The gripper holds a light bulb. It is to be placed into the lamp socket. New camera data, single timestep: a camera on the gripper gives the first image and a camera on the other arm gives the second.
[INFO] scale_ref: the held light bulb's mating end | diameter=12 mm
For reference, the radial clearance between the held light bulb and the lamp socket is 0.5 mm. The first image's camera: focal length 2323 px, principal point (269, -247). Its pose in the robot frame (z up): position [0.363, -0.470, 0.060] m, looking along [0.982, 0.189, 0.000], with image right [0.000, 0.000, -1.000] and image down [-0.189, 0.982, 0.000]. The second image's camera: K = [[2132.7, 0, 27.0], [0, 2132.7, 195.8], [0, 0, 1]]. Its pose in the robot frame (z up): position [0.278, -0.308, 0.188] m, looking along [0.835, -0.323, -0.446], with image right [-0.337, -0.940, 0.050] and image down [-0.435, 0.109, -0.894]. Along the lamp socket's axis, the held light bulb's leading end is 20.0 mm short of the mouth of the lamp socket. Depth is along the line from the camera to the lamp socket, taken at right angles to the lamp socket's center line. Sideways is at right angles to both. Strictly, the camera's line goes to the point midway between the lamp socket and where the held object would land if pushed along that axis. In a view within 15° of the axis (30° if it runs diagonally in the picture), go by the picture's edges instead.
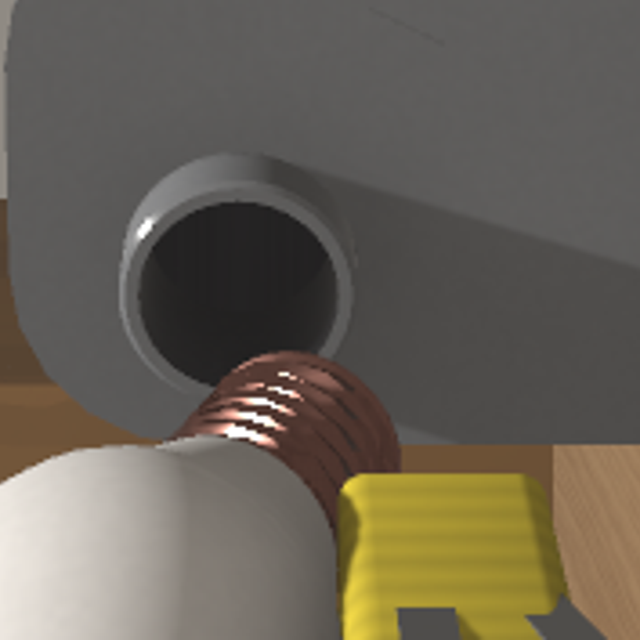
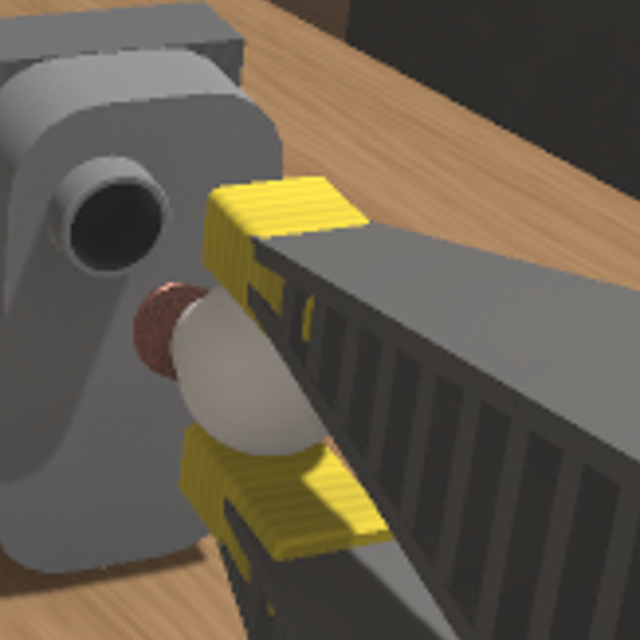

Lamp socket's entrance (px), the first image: (238, 296)
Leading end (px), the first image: (304, 447)
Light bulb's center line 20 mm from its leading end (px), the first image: (164, 625)
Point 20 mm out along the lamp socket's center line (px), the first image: (233, 446)
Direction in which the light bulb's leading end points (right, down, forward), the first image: [0.35, -0.15, 0.92]
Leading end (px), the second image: (174, 329)
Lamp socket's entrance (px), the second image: (116, 227)
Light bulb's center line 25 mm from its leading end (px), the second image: (268, 362)
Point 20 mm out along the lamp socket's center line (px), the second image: (177, 300)
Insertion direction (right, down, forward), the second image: [-0.34, -0.44, 0.84]
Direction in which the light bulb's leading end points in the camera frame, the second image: [-0.36, -0.09, 0.93]
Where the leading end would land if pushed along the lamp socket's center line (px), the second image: (114, 254)
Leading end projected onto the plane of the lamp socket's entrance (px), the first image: (300, 297)
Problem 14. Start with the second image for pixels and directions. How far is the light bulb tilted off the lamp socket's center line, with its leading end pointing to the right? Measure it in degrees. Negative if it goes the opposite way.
-14
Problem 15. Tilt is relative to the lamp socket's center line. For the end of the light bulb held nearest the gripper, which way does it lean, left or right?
right
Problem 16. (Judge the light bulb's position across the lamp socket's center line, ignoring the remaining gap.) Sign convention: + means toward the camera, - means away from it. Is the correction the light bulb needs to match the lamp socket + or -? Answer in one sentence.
The correction is +.
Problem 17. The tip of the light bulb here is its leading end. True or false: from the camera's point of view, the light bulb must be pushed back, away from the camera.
False
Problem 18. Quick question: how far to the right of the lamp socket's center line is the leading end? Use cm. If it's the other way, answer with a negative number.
-0.25
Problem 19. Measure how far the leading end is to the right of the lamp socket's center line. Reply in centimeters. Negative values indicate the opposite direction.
-0.25
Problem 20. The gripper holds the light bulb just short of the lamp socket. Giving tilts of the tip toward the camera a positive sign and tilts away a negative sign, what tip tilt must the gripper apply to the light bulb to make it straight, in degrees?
+16°
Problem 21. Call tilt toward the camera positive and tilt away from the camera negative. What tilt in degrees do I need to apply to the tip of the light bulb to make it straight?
+16°
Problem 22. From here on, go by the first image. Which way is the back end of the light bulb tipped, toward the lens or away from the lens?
Toward the lens
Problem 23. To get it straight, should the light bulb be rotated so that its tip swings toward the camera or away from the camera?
Toward the camera
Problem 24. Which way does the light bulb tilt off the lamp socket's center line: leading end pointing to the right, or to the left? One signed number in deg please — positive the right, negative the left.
20
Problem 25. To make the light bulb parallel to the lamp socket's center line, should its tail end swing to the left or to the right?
Right
